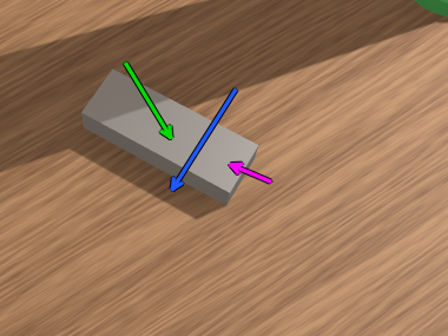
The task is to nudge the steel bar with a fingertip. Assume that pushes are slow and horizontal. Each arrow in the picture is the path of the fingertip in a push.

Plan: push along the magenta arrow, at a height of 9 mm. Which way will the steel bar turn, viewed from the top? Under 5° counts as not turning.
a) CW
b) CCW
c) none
c
